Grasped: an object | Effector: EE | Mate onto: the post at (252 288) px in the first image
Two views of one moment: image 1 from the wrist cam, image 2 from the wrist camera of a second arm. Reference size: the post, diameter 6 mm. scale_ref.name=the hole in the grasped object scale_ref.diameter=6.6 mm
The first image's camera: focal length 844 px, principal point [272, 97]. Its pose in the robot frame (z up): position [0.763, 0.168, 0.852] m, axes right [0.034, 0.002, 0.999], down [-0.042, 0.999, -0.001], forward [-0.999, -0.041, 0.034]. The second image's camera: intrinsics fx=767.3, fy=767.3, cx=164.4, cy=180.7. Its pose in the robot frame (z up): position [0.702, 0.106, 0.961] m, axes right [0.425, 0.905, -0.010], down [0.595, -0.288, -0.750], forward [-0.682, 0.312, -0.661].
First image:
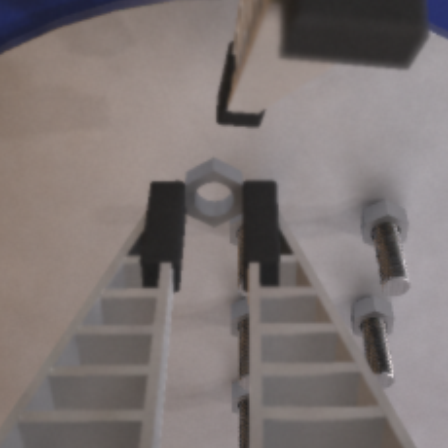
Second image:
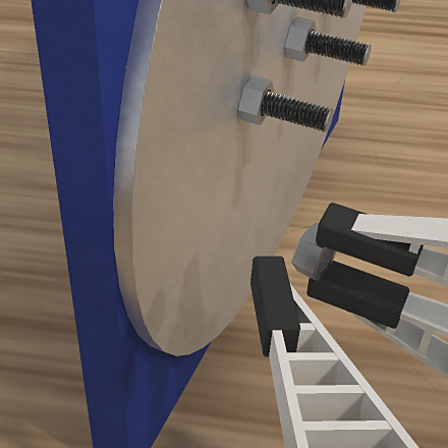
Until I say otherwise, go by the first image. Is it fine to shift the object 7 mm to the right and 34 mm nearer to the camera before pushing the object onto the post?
No. That move goes the wrong way. Swing the object's back end 11.7° further from the camera, pivoting on its leading end. Shift the object 7 mm to the right and 34 mm further from the camera. Then slide it straight on.
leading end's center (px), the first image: [214, 184]
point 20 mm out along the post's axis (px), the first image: [252, 370]
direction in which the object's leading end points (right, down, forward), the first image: [-0.04, -0.40, 0.92]
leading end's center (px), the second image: [304, 246]
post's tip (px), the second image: [329, 120]
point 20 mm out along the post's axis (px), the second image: [416, 144]
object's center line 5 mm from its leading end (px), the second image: [326, 257]
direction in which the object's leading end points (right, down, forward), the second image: [-0.78, -0.40, 0.49]
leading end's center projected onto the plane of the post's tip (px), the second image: [273, 235]
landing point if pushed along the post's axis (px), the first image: [215, 159]
